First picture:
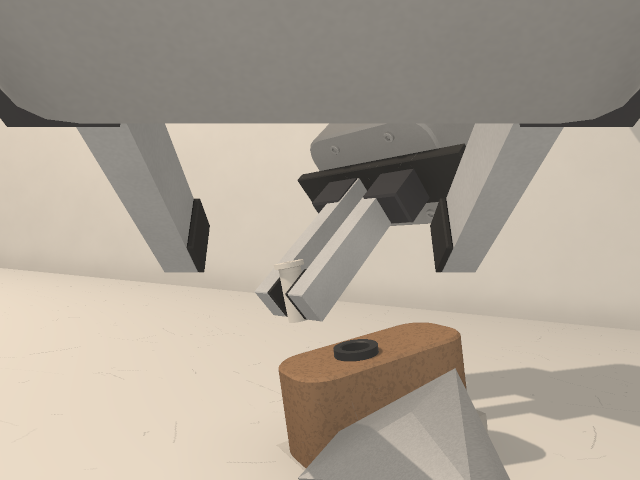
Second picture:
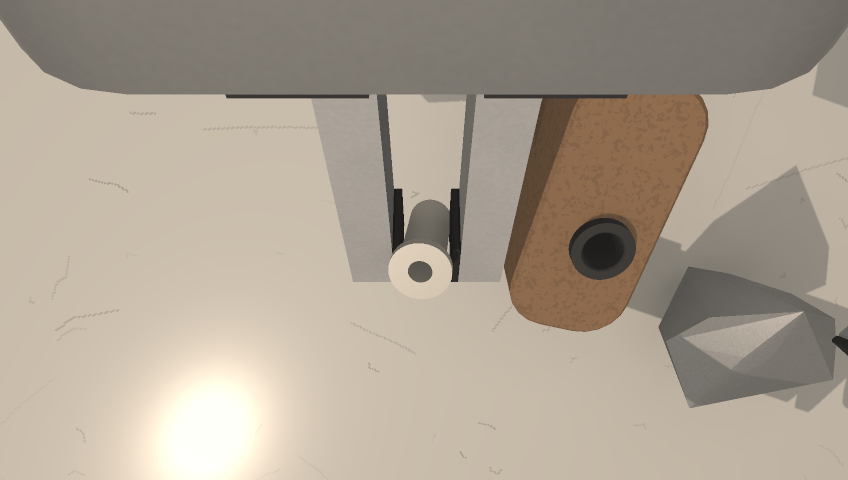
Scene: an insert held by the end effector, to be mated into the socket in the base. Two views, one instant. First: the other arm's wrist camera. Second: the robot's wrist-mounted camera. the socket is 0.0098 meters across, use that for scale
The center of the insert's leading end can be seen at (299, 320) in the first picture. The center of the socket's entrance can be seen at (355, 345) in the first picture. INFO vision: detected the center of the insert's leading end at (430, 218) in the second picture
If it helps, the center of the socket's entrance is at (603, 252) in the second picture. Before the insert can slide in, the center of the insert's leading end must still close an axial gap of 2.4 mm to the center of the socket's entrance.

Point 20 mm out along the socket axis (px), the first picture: (348, 287)
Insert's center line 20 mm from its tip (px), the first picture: (290, 272)
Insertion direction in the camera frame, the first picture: [0.13, 0.99, 0.09]
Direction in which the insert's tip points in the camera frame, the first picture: [0.19, 0.98, 0.01]
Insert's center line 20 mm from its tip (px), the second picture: (422, 261)
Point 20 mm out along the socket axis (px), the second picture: (627, 297)
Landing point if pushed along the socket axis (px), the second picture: (430, 213)
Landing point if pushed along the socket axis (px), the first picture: (300, 325)
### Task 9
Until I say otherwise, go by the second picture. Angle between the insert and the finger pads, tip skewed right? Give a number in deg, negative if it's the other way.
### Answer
+5
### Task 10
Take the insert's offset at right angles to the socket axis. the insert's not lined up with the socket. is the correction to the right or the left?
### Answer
to the right
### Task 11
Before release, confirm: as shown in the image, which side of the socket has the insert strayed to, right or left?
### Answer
Left
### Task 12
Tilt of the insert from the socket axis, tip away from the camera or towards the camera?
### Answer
Away
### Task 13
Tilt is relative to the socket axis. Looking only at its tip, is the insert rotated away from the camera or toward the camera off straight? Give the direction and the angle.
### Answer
Away from the camera, 2°
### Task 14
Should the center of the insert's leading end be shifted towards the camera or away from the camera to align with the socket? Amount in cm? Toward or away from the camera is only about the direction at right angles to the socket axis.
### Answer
Away, 2.21 cm
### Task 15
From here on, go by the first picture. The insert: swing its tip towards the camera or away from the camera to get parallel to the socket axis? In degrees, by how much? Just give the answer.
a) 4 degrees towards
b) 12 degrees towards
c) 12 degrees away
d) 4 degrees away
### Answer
d
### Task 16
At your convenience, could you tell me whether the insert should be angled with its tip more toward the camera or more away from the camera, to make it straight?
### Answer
Away
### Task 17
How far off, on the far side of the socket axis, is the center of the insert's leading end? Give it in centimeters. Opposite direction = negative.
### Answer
+3.71
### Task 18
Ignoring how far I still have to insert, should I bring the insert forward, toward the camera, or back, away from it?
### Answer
I should bring it forward.
